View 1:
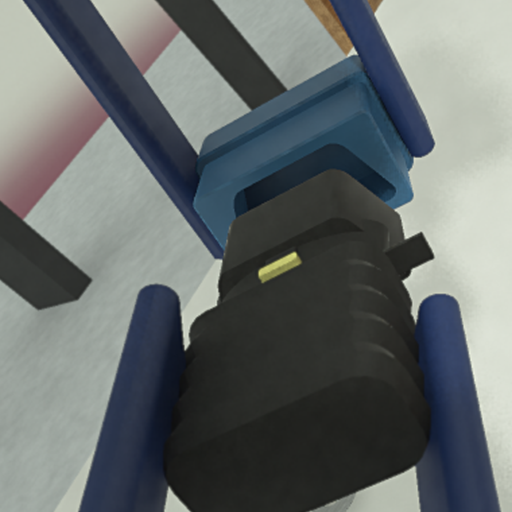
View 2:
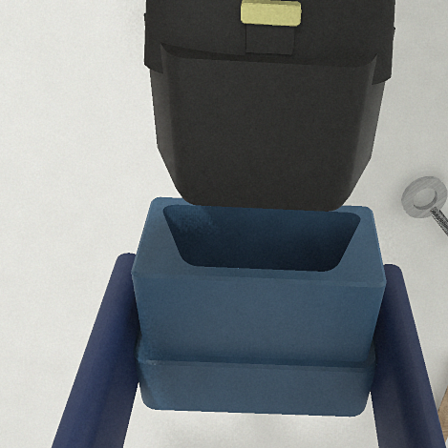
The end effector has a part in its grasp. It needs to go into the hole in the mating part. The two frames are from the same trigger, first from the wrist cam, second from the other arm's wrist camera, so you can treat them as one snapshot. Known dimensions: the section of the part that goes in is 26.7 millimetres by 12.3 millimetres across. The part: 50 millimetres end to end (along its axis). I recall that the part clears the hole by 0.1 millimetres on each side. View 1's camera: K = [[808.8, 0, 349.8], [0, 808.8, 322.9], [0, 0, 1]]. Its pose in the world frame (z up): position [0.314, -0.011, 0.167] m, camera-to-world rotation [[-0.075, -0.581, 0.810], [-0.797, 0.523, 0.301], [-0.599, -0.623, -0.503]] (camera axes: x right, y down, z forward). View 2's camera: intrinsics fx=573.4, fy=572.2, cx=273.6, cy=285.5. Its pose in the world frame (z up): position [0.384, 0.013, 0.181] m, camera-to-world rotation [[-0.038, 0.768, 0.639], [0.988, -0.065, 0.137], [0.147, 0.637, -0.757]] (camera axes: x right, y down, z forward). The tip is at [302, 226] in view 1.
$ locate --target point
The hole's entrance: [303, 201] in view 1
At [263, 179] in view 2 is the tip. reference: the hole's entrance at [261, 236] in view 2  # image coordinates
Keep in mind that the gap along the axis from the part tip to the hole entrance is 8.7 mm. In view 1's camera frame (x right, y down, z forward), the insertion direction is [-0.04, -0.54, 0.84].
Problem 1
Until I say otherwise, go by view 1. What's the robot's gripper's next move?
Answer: It's lined up and straight, so push it straight in.
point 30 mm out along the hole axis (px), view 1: [300, 301]
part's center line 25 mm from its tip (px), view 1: [299, 318]
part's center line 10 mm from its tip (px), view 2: [267, 100]
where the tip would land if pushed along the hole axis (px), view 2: [261, 236]
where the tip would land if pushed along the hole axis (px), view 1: [303, 201]

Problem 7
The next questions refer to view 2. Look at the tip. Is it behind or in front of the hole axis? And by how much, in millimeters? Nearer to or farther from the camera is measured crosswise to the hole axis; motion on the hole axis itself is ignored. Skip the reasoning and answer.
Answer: 0 mm
